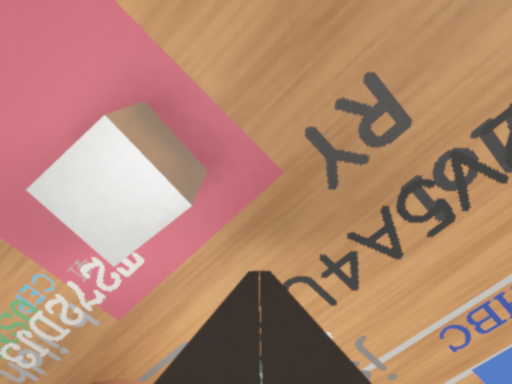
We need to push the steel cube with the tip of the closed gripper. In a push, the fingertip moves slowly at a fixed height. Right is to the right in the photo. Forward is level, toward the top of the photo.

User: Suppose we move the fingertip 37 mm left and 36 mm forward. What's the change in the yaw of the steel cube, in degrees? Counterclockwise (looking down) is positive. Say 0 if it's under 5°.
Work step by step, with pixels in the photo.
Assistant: The push goes from (259, 283) to (143, 187).
In the photo, it goes mostly left.
The center of mass is at (130, 178). Projected to the push's height, it's at (123, 184).
The push's line passes above the center of mass.
Pushing left, above the center of mass, turns it counterclockwise.
Answer: 21

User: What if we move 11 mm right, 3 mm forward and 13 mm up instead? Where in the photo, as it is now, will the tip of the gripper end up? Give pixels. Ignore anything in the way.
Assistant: (294, 301)

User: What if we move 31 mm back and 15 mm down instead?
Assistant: (258, 322)

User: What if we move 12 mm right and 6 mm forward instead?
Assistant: (294, 268)

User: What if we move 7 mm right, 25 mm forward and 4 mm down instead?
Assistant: (279, 213)

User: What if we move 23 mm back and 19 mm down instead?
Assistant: (258, 300)

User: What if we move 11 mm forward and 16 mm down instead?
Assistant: (259, 233)

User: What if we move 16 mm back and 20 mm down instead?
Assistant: (258, 284)
